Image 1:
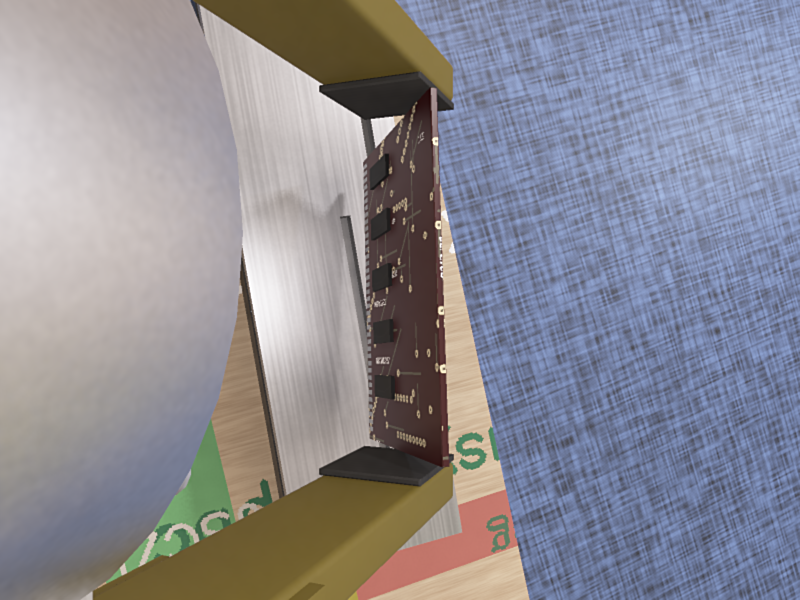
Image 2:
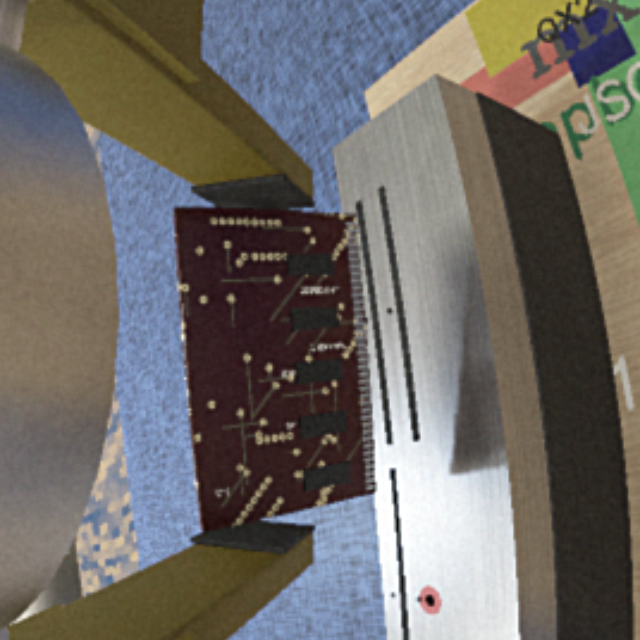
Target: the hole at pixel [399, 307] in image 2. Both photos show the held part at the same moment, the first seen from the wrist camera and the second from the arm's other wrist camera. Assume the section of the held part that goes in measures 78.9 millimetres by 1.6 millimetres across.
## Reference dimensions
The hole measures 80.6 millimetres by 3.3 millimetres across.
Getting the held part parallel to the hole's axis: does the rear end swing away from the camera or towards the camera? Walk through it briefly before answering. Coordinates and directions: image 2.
If it were straight, the held part would be seen about 49° from end-on
It's seen about 52° from end-on
Its rear end leans 52 - 49 = 3° away from the camera, so its leading end points towards the camera
So: Towards
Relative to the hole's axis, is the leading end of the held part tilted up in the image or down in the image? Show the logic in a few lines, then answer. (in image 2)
Leading end at (367, 353)
50 mm back along its center line: (200, 368)
If it were straight, that would be at (204, 348)
The difference has a component of 21.2 px down in the image
At about 4.22 px/mm, that's 21.2 / 4.22 = 5.0 mm
Its rear end leans asin(5.0 / 50) = 6° that way, so its leading end points up in the image
So: Up
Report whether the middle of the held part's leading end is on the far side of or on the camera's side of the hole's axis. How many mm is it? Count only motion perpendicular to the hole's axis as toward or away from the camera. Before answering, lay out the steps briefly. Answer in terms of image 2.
Image 2: leading end at (367, 353), hole at (399, 307)
Image 1: leading end at (368, 297), hole at (367, 344)
Let g be the gap along the axis, d the offset away from image 2's camera, and s the offset downward in image 2
s ≈ 14.1 mm
In image 2 it looks 7.8 mm out along the axis: 0.72 g + 0.69 d - 0.04 s = 7.8
In image 1 it looks -3.6 mm out along the axis: 0.22 g + 0.96 d - 0.19 s = -3.6
Solving: g = 16.1 mm, d = -4.6 mm
So: 4.6 mm to the camera's side
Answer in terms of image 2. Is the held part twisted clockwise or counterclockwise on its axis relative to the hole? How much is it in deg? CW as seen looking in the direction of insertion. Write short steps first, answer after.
Across its leading end, its midline runs from (355, 220) to (375, 486)
Matched to the hole, that would run from (342, 227) to (390, 487)
So it's rolled about 10° clockwise
So: 10° clockwise
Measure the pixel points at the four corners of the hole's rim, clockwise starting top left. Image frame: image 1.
(340, 217), (350, 215), (393, 469), (383, 471)
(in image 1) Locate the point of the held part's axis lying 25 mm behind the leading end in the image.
(396, 287)
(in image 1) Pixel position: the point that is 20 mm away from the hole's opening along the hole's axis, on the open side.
(382, 349)
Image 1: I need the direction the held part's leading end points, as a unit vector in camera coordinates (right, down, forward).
[-0.32, 0.09, 0.94]
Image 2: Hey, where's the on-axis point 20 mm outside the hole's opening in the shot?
(348, 302)
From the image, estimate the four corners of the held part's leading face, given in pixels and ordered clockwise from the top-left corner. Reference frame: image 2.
(353, 221), (356, 220), (377, 486), (373, 485)
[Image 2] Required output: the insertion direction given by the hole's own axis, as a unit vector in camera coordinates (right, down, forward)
[0.85, 0.00, 0.52]
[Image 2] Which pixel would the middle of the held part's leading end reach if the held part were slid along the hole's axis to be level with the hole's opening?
(407, 355)
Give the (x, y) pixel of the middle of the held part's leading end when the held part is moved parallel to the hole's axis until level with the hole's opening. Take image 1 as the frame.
(357, 297)
